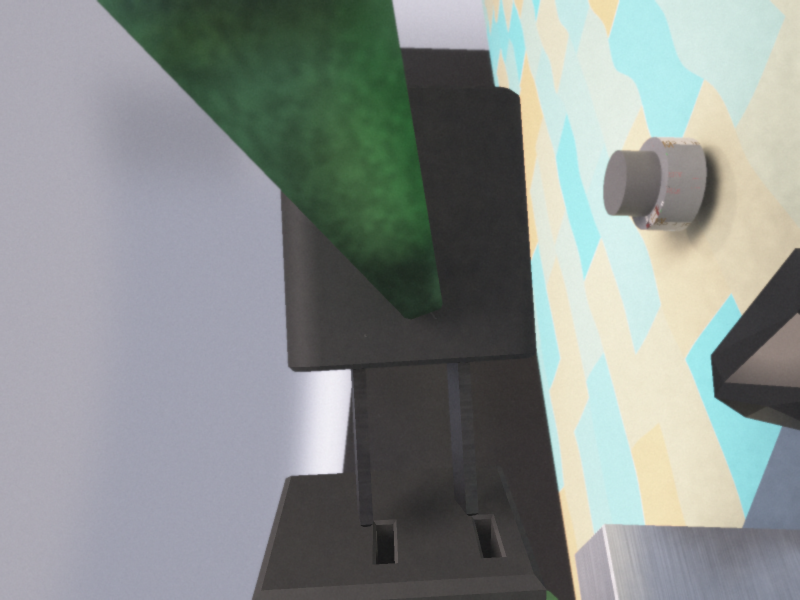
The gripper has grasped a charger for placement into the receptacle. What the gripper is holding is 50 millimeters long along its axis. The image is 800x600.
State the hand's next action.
Tilt the charger's back end 19.5° closer to the camera, pivoting on its tip. Roll it 6.5° clockwise, as seen from its back end. Move the charger 2.4 mm right and 1.0 mm closer to the camera. Then slide it straight in.

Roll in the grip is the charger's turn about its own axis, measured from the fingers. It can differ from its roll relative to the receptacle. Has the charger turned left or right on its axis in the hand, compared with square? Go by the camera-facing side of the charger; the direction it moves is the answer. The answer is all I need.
Right

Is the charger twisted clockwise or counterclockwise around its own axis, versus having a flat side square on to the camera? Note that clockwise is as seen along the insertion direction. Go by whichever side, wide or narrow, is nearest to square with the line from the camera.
Counterclockwise
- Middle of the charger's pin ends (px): [416, 513]
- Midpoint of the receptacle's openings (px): [436, 537]
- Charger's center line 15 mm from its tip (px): [409, 392]
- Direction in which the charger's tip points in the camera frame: [0.05, 1.00, -0.05]
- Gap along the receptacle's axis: 2.8 mm
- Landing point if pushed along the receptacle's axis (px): [416, 532]
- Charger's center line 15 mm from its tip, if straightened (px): [413, 404]
